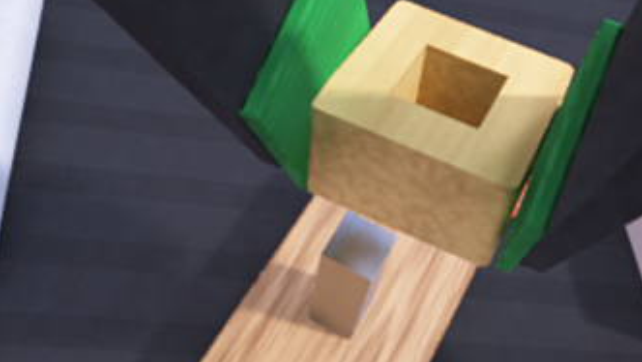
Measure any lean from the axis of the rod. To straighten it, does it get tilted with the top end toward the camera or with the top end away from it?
Top toward

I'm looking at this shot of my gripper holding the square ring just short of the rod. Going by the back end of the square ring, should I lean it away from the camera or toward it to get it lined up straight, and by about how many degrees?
Toward the camera, 10°

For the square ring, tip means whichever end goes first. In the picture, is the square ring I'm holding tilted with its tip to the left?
No

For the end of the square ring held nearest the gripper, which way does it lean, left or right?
left

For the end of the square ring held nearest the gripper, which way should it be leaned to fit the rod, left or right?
right

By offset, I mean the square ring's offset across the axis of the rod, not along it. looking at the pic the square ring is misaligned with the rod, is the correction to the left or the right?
to the left

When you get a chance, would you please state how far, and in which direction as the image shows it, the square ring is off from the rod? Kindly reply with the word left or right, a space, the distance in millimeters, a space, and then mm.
right 6.7 mm

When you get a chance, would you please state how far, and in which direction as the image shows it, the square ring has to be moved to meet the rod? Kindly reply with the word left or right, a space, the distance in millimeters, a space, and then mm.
left 6.7 mm

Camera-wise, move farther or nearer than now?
Nearer

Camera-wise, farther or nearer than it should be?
Farther

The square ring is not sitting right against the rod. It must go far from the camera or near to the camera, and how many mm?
Near to the camera, by 2.9 mm.

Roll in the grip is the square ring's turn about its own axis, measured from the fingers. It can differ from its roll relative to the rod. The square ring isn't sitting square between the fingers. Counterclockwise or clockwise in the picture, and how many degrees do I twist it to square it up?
Counterclockwise, 4°

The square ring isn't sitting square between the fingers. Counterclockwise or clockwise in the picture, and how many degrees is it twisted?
Clockwise, 4°

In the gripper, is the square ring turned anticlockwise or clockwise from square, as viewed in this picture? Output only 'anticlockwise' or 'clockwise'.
clockwise
